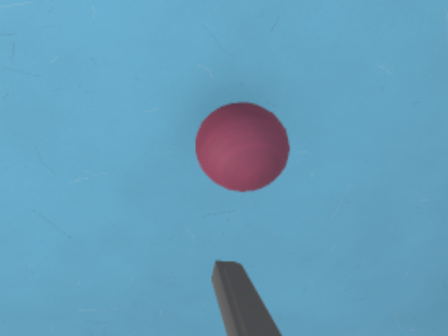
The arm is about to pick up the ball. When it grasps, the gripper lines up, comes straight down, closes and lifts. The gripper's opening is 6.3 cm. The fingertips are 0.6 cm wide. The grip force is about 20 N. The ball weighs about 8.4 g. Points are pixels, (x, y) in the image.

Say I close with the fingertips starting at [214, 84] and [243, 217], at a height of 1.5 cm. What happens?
It's held firmly, and lifts cleanly.
